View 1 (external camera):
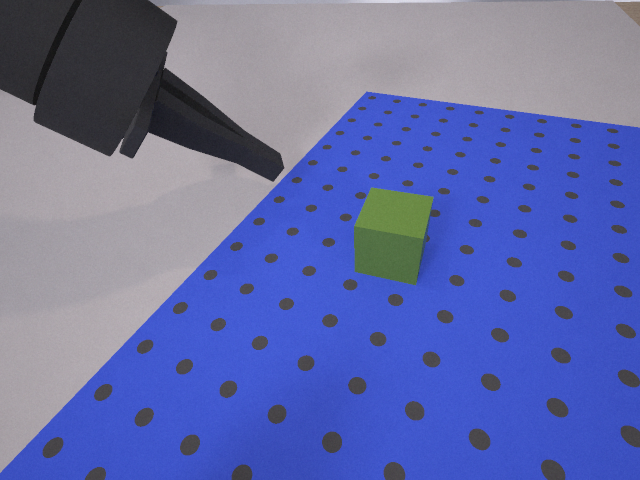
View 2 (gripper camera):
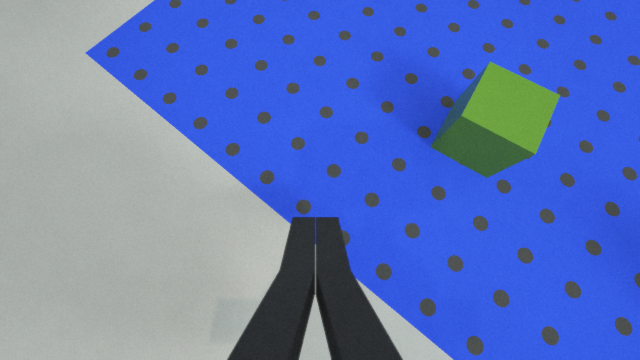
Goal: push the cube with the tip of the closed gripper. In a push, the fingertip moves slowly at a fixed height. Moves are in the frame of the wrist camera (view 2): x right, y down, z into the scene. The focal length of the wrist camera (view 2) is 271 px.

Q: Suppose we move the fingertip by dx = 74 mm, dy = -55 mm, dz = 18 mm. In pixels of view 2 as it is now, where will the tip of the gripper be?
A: (473, 106)

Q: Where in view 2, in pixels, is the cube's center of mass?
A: (488, 123)

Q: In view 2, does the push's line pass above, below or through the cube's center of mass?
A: Above it

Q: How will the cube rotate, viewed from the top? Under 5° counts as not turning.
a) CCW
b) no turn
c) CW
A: c

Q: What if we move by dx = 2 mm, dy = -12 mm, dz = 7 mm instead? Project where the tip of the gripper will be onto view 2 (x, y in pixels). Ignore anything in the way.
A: (321, 198)
